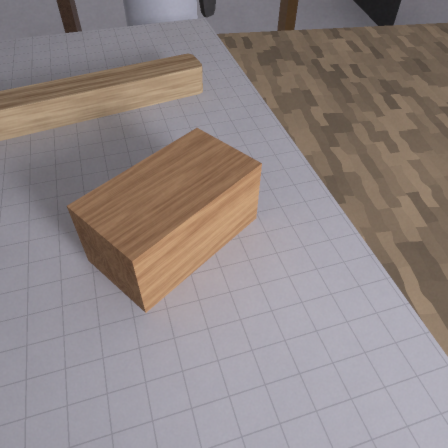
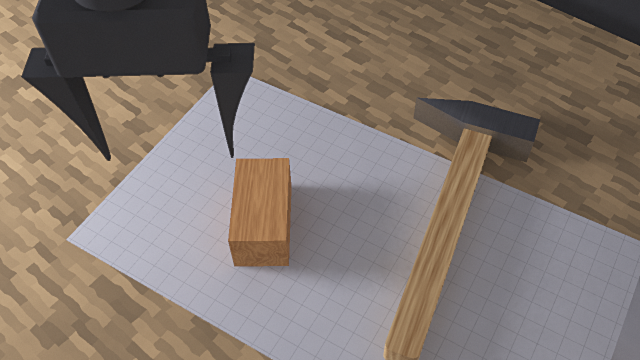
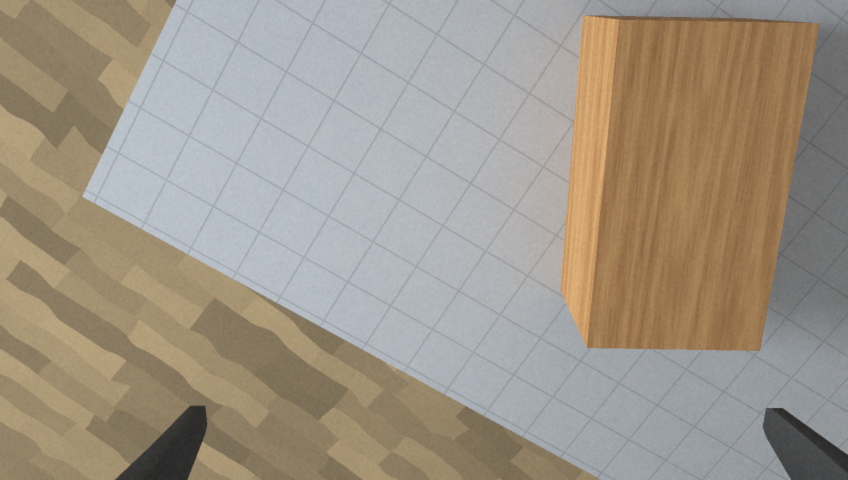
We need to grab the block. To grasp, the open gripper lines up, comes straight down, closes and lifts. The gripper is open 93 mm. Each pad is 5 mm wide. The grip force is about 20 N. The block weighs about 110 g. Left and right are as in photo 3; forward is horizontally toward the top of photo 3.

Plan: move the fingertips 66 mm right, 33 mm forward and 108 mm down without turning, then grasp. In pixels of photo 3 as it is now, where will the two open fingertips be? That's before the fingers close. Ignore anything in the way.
(526, 116) and (843, 117)

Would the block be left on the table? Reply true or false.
false

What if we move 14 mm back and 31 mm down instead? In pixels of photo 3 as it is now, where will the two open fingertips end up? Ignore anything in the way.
(252, 391) and (689, 393)

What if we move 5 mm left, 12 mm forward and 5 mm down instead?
(178, 339) and (731, 341)
